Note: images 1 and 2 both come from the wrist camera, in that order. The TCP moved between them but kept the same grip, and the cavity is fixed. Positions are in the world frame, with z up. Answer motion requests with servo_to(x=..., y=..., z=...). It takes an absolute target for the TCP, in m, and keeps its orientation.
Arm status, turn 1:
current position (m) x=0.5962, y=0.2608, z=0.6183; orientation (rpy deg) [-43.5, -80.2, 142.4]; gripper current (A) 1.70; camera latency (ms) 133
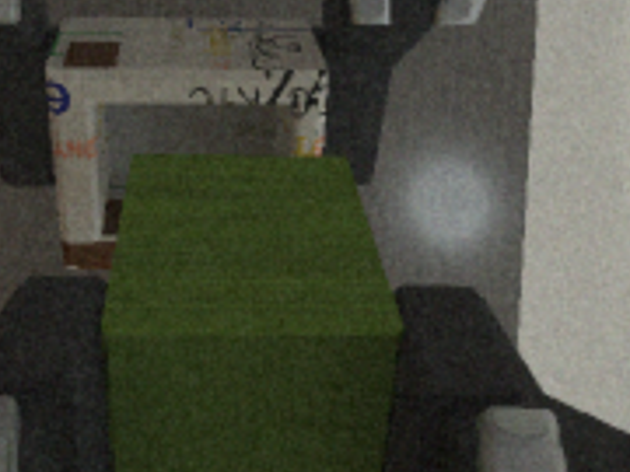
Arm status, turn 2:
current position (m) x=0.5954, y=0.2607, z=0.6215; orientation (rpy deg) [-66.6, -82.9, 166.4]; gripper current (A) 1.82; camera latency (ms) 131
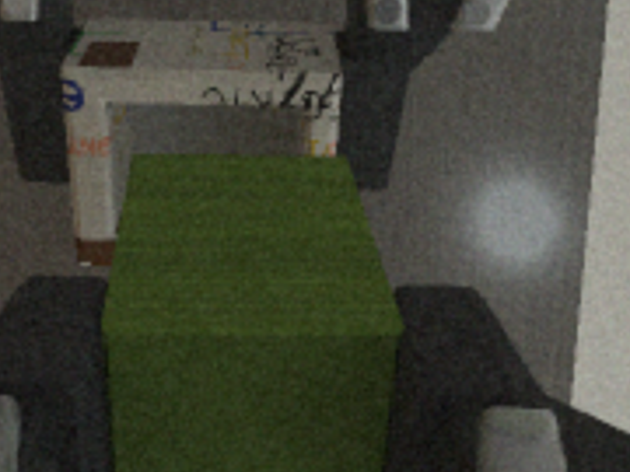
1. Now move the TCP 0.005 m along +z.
servo_to(x=0.5954, y=0.2607, z=0.6265)
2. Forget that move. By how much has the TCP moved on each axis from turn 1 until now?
x=-0.0008, y=-0.0001, z=0.0032
